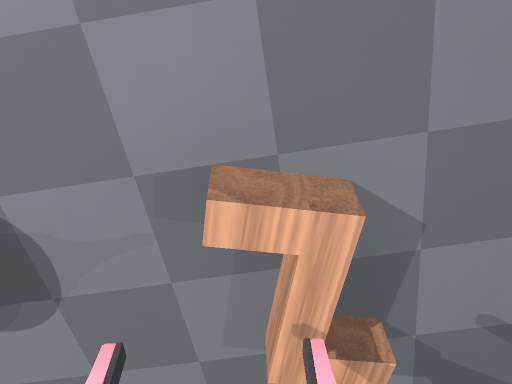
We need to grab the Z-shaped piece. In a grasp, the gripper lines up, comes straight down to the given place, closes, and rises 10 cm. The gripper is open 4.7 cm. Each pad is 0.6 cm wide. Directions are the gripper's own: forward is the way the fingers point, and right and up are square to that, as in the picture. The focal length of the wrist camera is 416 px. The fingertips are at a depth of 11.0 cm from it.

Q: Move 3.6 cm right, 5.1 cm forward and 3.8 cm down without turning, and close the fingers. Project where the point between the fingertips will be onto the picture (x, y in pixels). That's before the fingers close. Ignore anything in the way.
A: (313, 303)

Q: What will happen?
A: It's held firmly, and lifts cleanly.

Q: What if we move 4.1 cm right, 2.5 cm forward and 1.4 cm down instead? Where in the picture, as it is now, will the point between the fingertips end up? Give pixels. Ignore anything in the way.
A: (344, 309)

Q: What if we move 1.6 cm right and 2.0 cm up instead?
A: (274, 288)

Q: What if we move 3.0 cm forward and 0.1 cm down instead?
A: (220, 272)

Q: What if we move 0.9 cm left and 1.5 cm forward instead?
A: (185, 305)

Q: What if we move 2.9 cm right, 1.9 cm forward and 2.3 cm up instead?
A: (317, 232)

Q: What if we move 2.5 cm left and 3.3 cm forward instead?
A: (144, 266)
